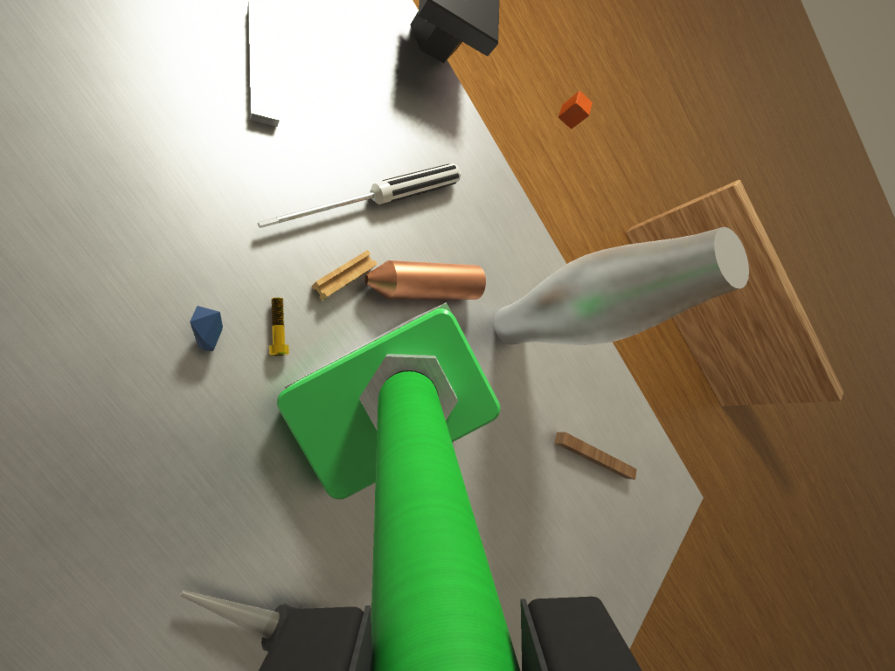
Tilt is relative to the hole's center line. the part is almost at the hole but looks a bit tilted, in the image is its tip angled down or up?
its tip is angled up.
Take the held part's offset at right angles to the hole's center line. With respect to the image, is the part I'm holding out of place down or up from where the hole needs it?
up
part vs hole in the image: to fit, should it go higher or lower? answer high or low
low
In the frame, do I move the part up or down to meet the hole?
down
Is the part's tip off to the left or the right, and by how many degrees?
The left, 5°
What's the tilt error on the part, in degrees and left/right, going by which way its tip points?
5° left
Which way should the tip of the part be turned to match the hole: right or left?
Right
